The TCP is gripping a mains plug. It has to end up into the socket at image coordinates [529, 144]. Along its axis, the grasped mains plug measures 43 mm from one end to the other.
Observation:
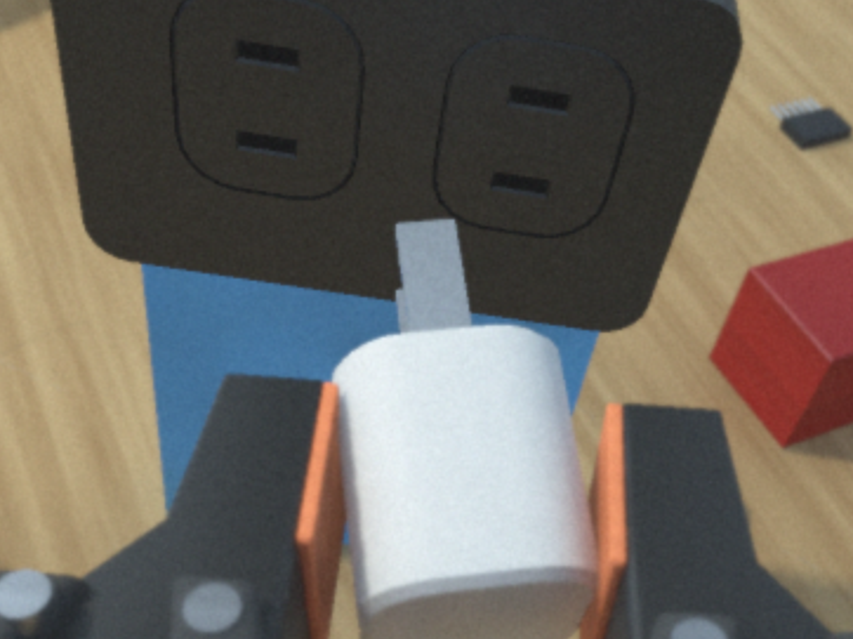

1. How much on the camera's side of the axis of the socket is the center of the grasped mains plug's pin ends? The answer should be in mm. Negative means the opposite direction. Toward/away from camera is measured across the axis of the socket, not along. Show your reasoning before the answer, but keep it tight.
Tip at (423, 257), socket at (529, 144)
Gap along the axis ≈ 24.9 mm
Pushed straight in, it lands at (439, 123)
Its miss has a component of 13.2 px towards the camera
Scale that way ≈ 6.84 px/mm
Offset = 13.2 / 6.84 = 1.9 mm
Answer: 1.9

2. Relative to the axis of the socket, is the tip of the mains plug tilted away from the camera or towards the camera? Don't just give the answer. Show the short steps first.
If it were straight, the mains plug would be seen about 41° from end-on
It's seen about 56° from end-on
Its back end leans 56 - 41 = 15° away from the camera, so its tip points towards the camera
Answer: Towards

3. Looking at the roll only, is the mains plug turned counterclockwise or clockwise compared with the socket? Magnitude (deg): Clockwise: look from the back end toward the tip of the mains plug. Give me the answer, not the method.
6 degrees counterclockwise

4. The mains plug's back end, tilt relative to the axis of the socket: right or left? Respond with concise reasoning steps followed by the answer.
Tip at (423, 257)
30 mm back along its center line: (459, 504)
If it were straight, that would be at (398, 465)
The difference has a component of 62.6 px right
At about 10.08 px/mm, that's 62.6 / 10.08 = 6.2 mm
Its back end leans asin(6.2 / 30) = 12° that way, so its tip points left
Answer: Right
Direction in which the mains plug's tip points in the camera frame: [-0.14, -0.92, 0.37]
